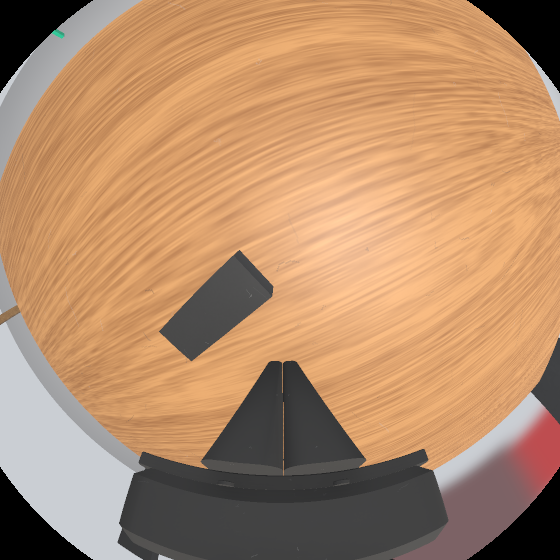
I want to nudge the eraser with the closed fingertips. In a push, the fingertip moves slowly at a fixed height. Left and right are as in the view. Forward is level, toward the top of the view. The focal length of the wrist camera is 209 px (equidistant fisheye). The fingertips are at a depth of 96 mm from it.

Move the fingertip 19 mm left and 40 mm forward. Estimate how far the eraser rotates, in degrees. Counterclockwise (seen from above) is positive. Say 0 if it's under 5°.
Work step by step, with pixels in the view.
The push goes from [282, 372] to [235, 298].
In the view, it goes mostly up.
The center of mass is at [211, 310].
The push's line passes right of the center of mass.
Pushing up, right of the center of mass, turns it counterclockwise.
Answer: 35

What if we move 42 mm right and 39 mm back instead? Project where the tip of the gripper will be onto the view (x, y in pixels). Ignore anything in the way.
[349, 411]
